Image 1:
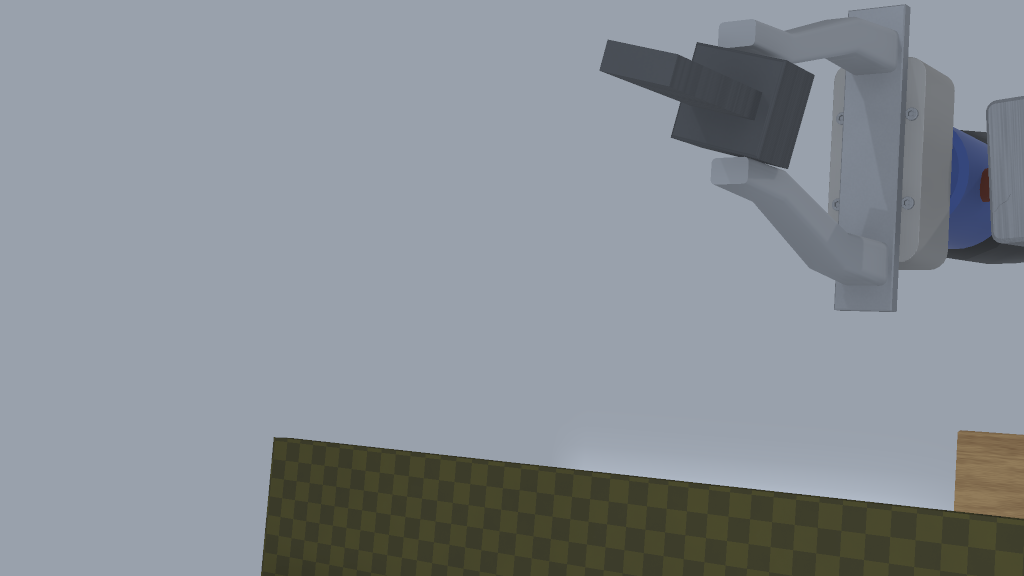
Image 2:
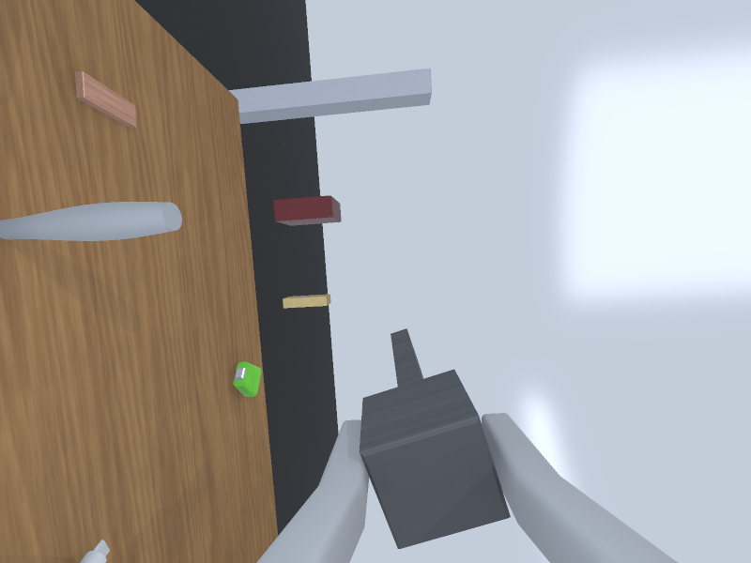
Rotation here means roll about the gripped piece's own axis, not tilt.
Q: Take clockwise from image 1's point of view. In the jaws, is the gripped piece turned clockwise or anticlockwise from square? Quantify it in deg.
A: clockwise, 15°
